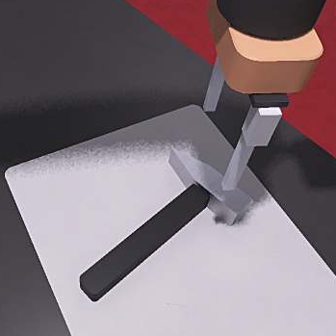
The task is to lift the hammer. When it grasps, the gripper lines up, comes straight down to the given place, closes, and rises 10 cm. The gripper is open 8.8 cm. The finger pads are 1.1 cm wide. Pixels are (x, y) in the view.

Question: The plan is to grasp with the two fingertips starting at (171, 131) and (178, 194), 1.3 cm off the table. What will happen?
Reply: A finger hits the hammer on the way in.
